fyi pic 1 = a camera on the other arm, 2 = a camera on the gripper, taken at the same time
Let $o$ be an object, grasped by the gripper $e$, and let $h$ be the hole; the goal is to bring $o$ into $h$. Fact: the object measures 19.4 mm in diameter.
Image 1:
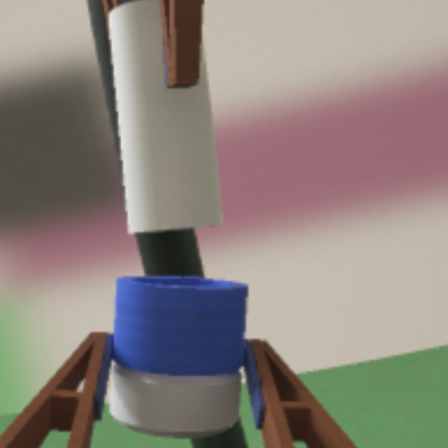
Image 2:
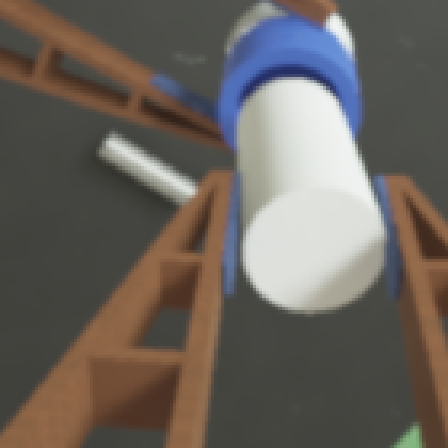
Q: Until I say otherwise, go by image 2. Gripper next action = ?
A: Tilt the object's back end 4 degrees left and 7 degrees to the far side, pivoting on its tip. Move the object 2.0 mm to the far side. Then push it straight in.
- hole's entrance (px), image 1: (182, 281)
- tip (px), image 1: (176, 228)
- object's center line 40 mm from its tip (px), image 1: (157, 39)
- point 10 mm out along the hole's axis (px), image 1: (184, 233)
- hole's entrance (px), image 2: (289, 113)
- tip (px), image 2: (290, 130)
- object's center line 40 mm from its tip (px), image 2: (311, 230)
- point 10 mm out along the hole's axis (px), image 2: (289, 137)
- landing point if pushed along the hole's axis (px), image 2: (290, 104)
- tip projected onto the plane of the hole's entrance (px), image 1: (173, 281)
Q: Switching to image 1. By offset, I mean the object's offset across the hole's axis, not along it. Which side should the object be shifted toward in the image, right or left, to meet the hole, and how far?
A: Right, 1.8 mm
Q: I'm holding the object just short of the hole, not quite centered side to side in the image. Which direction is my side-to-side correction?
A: Rightward.
